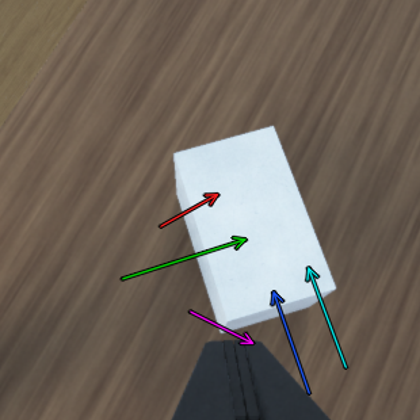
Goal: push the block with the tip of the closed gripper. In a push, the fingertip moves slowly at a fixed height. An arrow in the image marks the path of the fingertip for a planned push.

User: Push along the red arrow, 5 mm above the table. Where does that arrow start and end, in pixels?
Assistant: From (160, 226) to (217, 194)

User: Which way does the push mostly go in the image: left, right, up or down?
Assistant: right

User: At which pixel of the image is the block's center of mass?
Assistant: (245, 235)

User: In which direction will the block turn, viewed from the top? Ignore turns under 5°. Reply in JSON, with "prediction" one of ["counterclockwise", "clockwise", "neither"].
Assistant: {"prediction": "clockwise"}
